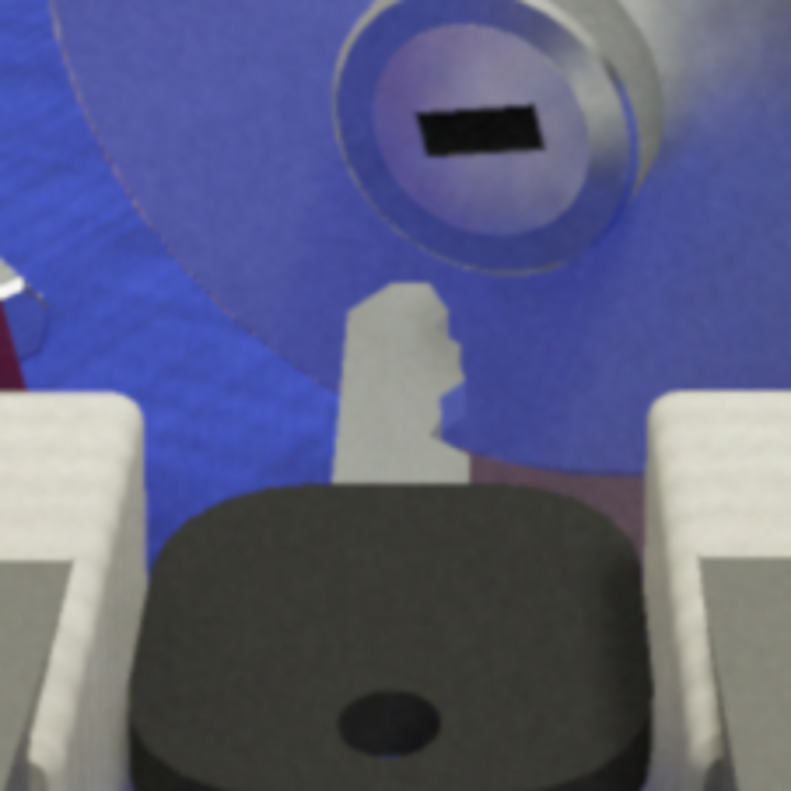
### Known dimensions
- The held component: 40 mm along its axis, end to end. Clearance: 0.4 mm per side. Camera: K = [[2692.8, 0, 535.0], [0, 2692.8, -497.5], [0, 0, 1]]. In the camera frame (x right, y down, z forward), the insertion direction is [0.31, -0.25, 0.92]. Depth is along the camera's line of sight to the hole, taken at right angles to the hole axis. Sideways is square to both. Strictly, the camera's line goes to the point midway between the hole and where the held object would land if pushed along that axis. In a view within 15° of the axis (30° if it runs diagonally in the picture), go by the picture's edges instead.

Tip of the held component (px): (410, 299)
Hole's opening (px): (480, 130)
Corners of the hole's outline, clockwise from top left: (414, 111), (535, 103), (546, 150), (426, 158)
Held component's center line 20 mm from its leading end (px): (400, 523)
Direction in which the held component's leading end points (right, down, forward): [-0.02, -0.20, 0.98]
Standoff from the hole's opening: 6.1 mm
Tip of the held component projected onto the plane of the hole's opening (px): (451, 240)
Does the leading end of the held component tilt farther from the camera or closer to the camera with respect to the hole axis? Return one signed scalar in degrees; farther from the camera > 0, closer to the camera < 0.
13
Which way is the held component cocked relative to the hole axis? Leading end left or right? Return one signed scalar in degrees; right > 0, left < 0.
-15
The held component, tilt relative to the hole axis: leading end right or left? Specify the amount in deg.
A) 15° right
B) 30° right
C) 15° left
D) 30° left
C
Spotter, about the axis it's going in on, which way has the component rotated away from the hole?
Clockwise
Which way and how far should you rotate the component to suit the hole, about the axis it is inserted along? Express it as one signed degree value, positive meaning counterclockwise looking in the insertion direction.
+14°
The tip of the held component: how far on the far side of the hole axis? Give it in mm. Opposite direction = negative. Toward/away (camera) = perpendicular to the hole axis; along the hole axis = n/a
6.7
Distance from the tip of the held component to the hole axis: 7.0 mm
